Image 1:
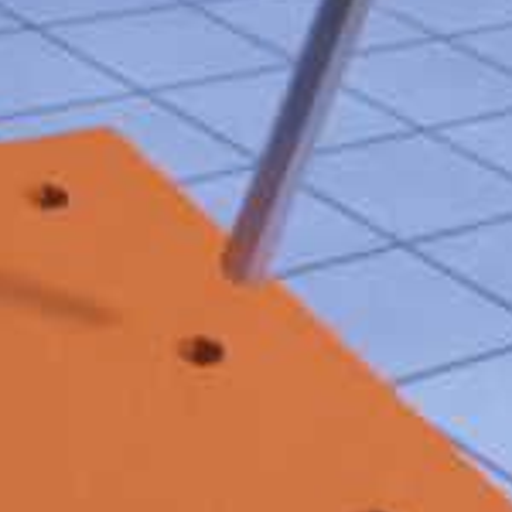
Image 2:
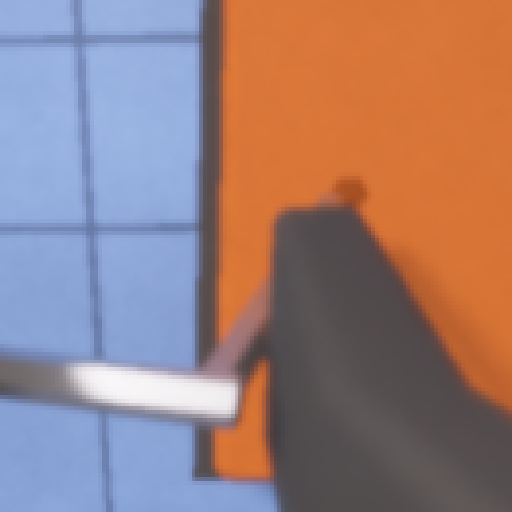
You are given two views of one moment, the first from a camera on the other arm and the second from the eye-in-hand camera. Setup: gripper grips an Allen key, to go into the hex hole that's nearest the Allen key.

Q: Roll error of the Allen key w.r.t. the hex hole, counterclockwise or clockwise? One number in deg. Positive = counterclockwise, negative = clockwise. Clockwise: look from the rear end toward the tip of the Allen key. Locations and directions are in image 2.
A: 0
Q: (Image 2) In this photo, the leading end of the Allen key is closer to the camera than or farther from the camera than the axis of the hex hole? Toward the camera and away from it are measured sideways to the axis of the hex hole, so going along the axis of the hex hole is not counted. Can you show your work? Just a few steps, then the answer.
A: Image 2: tip at (330, 209), hex hole at (349, 194)
Image 1: tip at (240, 275), hex hole at (199, 350)
Let g be the gap along the axis, d the offset away from image 2's camera, and s the offset to the right in image 2
s ≈ -2.4 mm
In image 2 it looks 0.9 mm out along the axis: 0.26 g + 0.96 d + 0.03 s = 0.9
In image 1 it looks 6.7 mm out along the axis: 0.83 g + 0.32 d - 0.46 s = 6.7
Solving: g = 7.1 mm, d = -0.9 mm
Final answer: Closer
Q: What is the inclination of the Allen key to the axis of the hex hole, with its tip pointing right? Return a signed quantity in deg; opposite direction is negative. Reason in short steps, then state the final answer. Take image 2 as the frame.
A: Tip at (330, 209)
50 mm back along its center line: (214, 395)
If it were straight, that would be at (370, 393)
The difference has a component of 153.1 px left
At about 14.03 px/mm, that's 153.1 / 14.03 = 10.9 mm
Its rear end leans asin(10.9 / 50) = 13° that way, so its tip points right
Final answer: 13
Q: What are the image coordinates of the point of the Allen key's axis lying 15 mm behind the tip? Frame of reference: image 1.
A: (302, 114)
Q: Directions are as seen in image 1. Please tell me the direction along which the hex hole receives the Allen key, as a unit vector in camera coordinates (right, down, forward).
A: [-0.22, 0.80, 0.56]
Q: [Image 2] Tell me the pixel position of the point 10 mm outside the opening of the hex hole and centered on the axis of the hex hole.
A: (356, 219)
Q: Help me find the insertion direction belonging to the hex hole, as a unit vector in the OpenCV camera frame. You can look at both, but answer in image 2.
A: [0.09, -0.14, 0.99]
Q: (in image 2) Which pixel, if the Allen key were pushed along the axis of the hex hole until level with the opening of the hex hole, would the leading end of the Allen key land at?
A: (327, 192)
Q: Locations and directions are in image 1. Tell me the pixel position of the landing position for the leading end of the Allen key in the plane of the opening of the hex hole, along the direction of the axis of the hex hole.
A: (226, 346)
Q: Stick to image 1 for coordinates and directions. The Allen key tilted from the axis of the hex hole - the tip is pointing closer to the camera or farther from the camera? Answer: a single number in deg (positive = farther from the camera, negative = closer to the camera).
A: -9
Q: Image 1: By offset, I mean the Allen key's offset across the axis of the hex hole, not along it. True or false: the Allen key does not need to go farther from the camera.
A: True
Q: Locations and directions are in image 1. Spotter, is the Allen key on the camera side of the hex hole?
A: No
